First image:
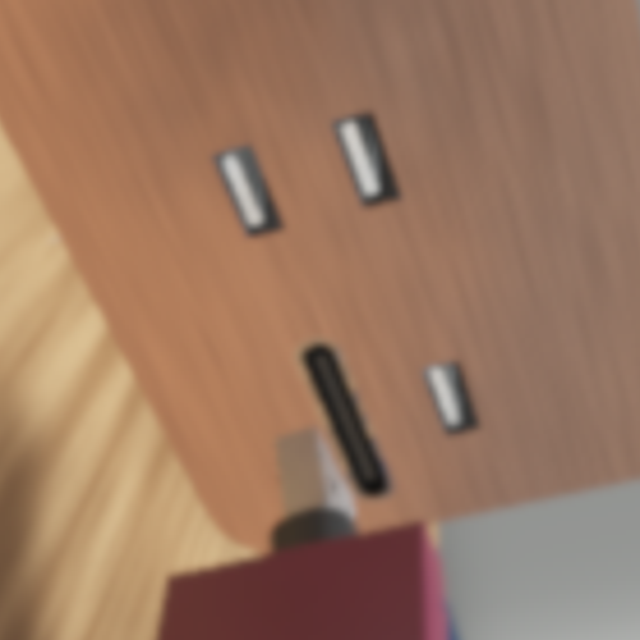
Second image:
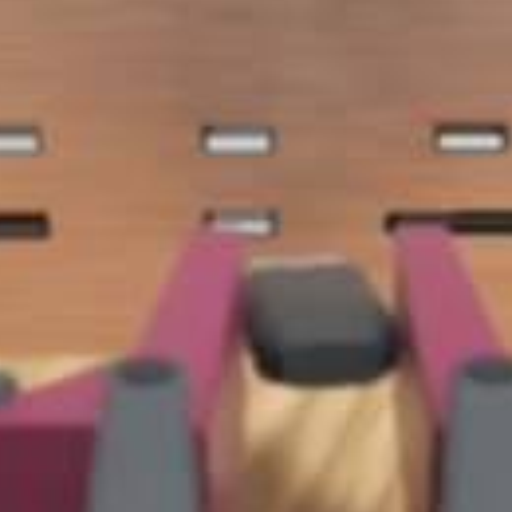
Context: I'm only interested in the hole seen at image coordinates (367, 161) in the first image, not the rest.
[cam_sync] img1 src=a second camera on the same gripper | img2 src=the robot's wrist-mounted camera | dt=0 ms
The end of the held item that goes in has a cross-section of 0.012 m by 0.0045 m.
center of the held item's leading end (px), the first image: (313, 467)
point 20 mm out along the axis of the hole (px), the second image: (229, 171)
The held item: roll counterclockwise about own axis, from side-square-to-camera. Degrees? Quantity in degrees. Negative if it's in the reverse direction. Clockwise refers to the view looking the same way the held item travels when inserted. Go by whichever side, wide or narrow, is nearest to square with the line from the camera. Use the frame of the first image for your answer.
12
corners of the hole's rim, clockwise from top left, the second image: (198, 123), (275, 123), (276, 153), (200, 154)
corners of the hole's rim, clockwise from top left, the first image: (330, 121), (372, 109), (403, 199), (362, 209)
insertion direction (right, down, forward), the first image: [0.01, -0.63, 0.77]
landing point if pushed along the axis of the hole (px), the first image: (321, 248)
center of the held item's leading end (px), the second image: (296, 273)
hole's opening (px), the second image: (237, 138)
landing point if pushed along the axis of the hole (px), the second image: (299, 191)
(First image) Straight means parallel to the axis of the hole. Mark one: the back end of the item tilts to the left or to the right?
right
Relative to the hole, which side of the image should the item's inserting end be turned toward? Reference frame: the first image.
Right
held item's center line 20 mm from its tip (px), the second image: (311, 312)
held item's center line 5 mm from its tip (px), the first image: (319, 504)
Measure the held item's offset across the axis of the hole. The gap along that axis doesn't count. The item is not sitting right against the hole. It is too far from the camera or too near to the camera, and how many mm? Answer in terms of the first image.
Too far from the camera, by 12.5 mm.
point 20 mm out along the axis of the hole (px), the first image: (368, 257)
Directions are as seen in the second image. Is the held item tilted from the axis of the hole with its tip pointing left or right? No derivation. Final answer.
left
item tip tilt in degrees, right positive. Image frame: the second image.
-5
